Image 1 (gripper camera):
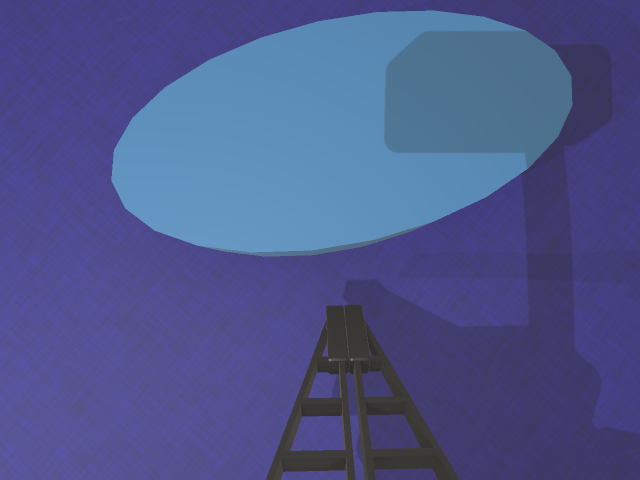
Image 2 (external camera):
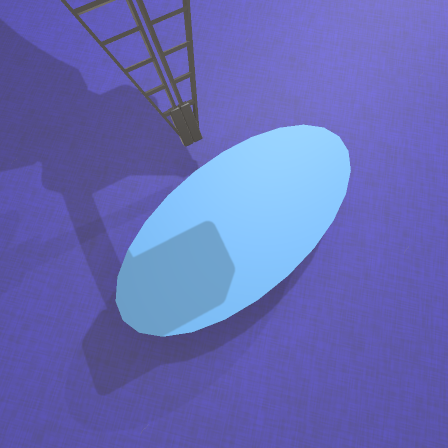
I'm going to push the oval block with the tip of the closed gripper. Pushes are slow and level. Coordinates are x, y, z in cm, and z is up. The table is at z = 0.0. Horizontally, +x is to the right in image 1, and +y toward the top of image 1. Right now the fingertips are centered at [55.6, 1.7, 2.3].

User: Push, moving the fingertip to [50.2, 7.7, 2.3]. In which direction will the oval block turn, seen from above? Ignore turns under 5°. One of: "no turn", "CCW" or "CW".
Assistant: CW
